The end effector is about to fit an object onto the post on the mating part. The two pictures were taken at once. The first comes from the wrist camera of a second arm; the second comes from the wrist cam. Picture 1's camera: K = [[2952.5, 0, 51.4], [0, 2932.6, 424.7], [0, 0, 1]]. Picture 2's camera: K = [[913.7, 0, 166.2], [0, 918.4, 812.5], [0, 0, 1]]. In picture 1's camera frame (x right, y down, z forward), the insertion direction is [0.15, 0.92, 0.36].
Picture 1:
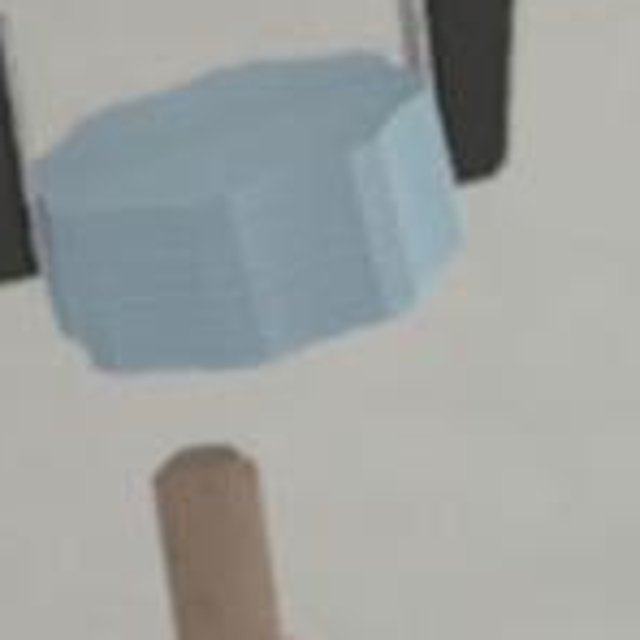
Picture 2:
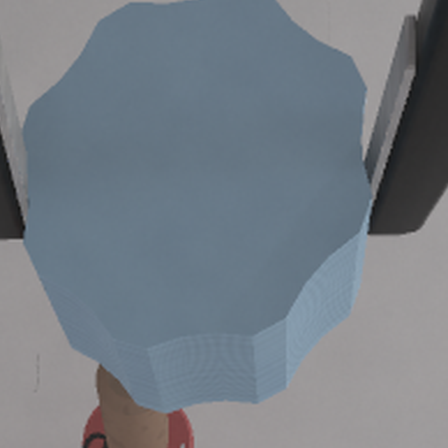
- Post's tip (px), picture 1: [202, 457]
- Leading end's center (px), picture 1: [262, 288]
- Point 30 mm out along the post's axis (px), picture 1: [150, 108]
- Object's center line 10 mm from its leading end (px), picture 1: [232, 178]
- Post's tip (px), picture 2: [130, 374]
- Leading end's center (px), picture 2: [204, 259]
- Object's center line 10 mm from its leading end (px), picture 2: [195, 198]
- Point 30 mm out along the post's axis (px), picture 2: [113, 210]
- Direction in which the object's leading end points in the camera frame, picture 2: [0.13, 0.01, 0.99]
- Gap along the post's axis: 10.7 mm
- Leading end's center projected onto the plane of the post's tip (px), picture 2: [202, 313]
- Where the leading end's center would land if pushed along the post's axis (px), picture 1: [278, 406]
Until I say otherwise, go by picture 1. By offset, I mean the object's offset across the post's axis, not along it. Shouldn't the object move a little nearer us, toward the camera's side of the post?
Yes
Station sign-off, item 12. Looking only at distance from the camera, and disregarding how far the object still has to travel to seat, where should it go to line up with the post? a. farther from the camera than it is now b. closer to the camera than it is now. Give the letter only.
b
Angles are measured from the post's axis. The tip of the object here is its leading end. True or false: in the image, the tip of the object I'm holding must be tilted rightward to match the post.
False
